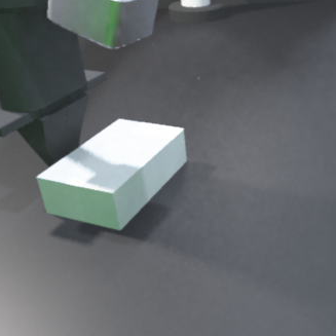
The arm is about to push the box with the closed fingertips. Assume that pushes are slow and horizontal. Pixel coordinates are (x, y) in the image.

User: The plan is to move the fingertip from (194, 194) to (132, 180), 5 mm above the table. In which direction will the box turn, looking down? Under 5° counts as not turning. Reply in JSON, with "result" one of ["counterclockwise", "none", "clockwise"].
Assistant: {"result": "none"}
